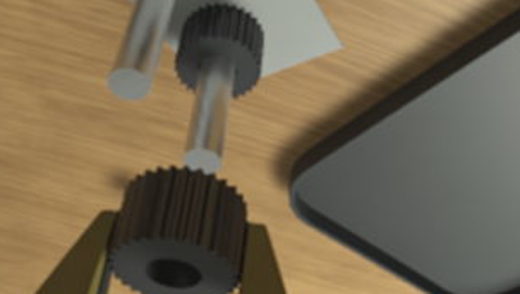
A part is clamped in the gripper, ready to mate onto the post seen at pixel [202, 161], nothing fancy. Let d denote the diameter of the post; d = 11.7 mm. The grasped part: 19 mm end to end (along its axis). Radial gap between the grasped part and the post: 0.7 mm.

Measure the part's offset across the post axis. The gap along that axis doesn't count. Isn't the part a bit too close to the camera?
Yes
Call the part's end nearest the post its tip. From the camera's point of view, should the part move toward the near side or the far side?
Toward the far side.
